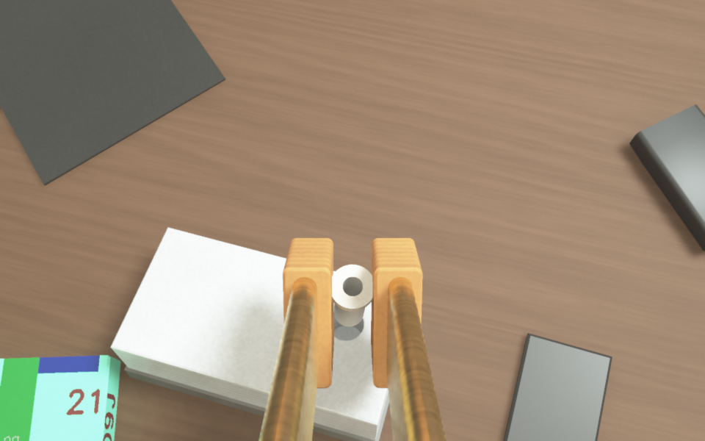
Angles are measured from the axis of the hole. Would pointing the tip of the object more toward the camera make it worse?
No

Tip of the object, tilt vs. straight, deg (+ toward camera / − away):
-7°

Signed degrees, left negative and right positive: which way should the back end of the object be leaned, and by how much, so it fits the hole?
-2°

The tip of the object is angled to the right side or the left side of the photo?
It is angled to the left side.
